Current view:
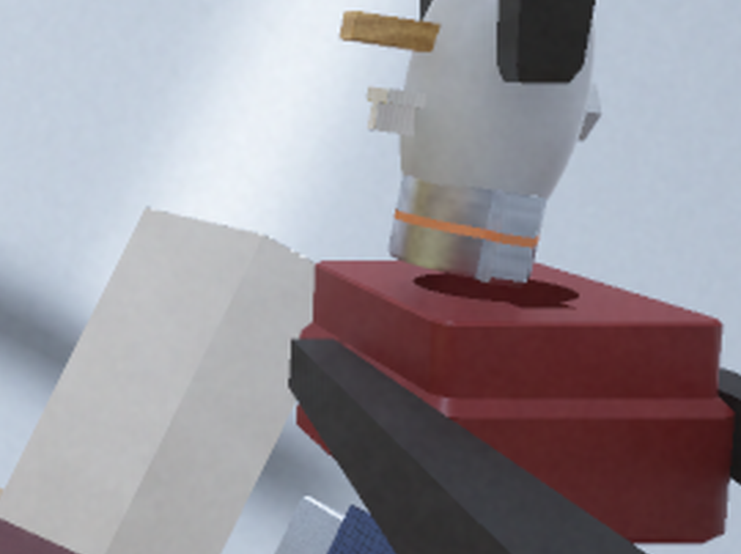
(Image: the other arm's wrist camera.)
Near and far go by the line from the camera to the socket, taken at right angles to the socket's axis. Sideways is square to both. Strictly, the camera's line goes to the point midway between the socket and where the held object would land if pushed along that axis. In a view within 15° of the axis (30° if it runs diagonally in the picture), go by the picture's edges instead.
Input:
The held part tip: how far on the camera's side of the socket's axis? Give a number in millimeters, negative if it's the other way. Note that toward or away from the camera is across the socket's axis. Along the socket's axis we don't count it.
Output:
2.9
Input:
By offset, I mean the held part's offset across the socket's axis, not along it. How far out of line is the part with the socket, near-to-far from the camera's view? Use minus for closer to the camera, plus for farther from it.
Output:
-2.9 mm
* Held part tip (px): (456, 268)
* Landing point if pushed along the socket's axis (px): (454, 288)
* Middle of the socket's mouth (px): (493, 287)
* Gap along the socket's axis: 2.4 mm
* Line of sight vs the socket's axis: 79.6°
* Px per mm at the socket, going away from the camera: 1.5
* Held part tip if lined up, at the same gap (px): (494, 267)
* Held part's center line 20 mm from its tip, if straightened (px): (464, 99)
